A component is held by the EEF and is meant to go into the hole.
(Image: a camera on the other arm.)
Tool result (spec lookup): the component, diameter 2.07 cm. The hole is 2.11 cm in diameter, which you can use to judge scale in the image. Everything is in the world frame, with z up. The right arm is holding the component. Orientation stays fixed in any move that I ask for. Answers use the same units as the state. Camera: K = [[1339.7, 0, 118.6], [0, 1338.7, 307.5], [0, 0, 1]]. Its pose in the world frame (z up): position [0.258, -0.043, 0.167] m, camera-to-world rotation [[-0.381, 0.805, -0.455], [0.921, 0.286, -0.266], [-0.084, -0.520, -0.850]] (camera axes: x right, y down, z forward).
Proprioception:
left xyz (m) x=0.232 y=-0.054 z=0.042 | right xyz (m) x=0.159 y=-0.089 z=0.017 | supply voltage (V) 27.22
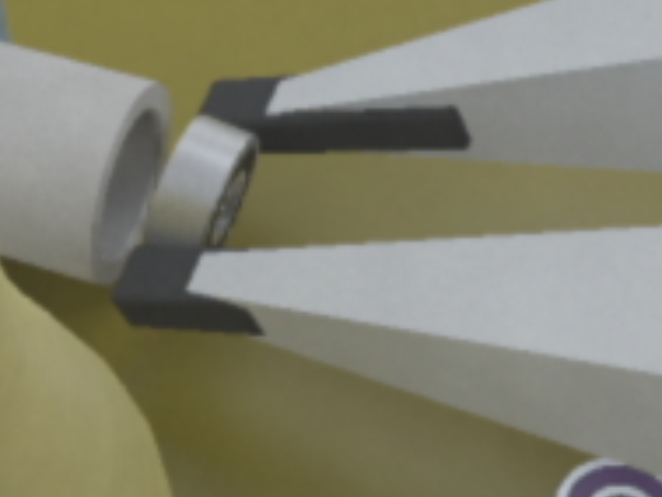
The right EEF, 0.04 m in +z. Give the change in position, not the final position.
x=0.000 y=0.000 z=0.040
